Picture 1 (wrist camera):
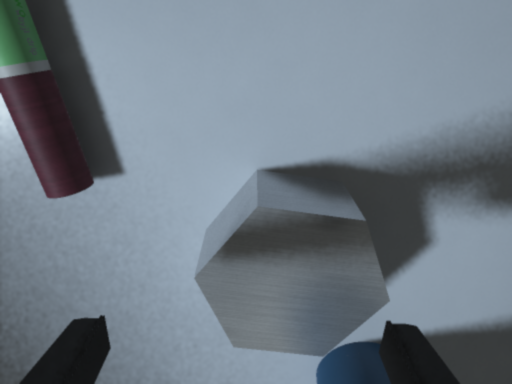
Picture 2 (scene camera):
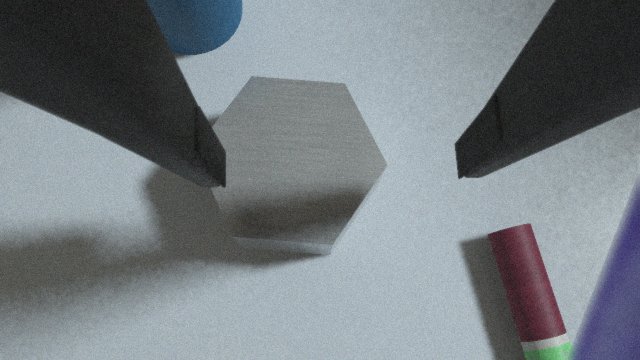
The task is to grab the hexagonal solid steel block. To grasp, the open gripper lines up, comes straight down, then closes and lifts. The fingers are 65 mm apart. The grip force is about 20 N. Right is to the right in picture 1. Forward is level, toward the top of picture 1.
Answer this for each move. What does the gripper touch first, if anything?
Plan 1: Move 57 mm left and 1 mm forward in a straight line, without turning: Nothing
